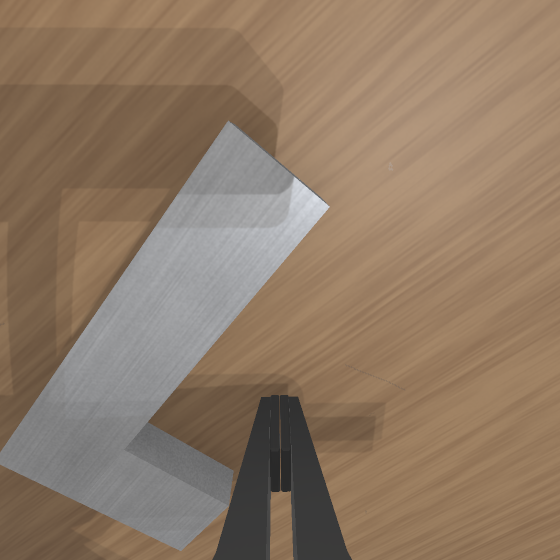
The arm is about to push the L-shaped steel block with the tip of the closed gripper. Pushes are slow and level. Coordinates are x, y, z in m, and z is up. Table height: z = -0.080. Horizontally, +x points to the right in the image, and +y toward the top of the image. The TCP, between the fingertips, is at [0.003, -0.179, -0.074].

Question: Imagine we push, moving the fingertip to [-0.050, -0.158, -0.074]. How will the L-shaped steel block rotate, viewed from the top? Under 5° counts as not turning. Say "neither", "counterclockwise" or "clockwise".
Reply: counterclockwise
